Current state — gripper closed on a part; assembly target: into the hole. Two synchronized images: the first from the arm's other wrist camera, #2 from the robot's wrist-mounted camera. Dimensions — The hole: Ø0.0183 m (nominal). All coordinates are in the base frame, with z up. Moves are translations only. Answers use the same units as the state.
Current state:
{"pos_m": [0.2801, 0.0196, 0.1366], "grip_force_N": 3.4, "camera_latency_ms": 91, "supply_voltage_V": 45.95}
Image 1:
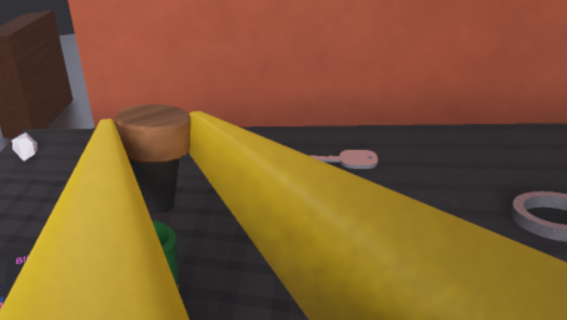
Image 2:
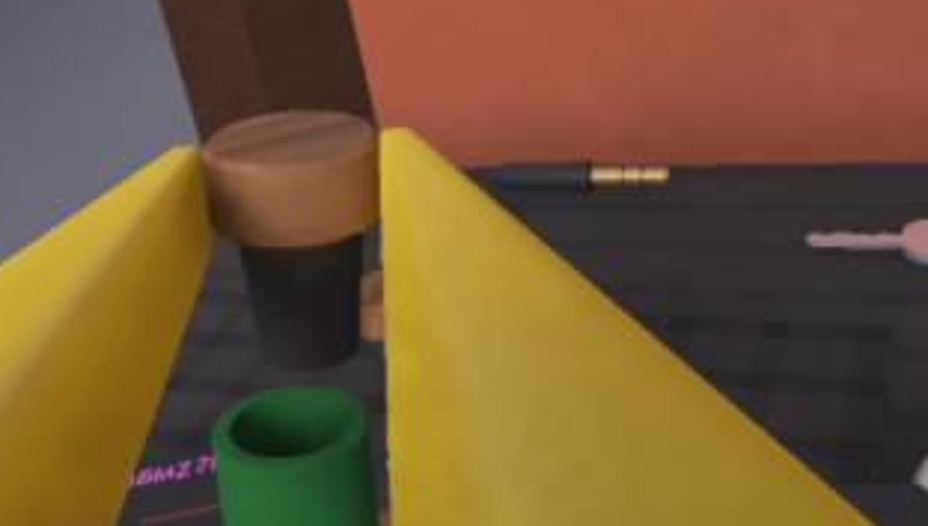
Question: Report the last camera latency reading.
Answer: 91 ms
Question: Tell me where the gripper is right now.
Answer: [0.2801, 0.0196, 0.1366]
